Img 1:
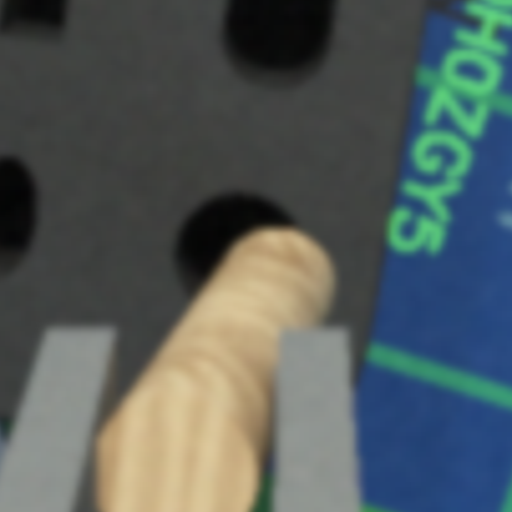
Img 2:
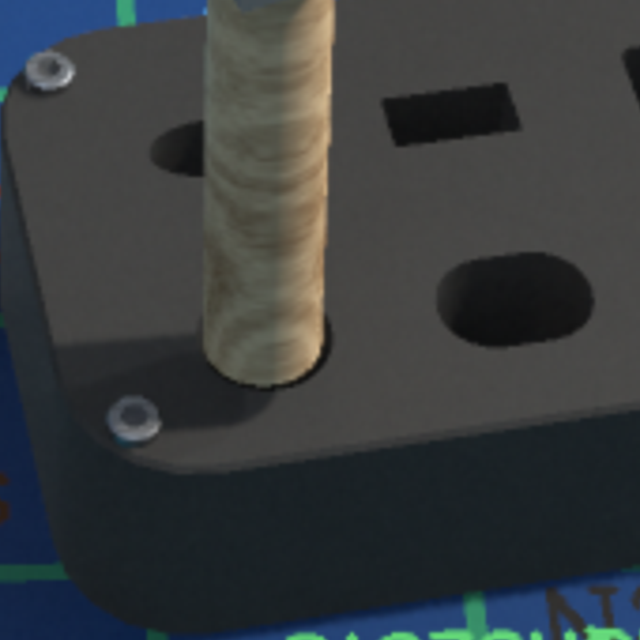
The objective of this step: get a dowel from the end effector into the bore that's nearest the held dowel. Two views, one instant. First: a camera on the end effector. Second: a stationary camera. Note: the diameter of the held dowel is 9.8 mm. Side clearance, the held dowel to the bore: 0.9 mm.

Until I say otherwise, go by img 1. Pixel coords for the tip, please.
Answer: [277, 285]
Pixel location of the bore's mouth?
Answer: [239, 256]
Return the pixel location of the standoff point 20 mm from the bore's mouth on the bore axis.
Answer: [234, 300]
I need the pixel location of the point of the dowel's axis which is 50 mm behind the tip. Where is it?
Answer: [202, 422]
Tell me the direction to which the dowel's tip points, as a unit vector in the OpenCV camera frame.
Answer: [0.09, -0.09, 0.99]
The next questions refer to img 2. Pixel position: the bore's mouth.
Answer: [264, 335]
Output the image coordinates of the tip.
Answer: [261, 341]
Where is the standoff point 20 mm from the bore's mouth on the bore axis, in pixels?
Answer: [276, 181]
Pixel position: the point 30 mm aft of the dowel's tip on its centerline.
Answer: [268, 75]
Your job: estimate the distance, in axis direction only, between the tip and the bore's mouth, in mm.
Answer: 4.1 mm
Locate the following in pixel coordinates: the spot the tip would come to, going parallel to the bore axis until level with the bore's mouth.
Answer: [259, 371]
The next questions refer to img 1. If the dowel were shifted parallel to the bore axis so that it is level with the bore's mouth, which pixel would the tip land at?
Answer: [277, 277]
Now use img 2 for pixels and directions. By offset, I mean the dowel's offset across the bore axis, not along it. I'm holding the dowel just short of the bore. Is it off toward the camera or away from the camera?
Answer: It's off toward the camera.
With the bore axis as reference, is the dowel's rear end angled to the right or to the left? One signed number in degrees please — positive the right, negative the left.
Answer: -2
